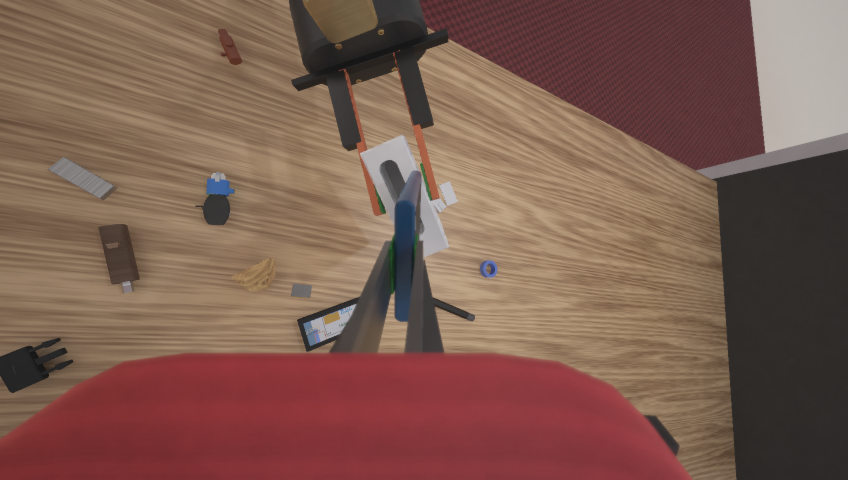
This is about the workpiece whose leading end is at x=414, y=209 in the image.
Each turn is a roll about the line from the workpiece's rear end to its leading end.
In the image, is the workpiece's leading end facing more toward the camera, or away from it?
Away

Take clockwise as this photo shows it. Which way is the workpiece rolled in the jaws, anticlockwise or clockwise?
Clockwise

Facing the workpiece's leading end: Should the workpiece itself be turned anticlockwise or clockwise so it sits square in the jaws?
Clockwise

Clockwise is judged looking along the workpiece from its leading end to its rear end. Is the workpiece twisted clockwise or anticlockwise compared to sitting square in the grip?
Anticlockwise

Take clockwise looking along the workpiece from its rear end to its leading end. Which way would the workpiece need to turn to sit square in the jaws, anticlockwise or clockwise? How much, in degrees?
Anticlockwise, 2°
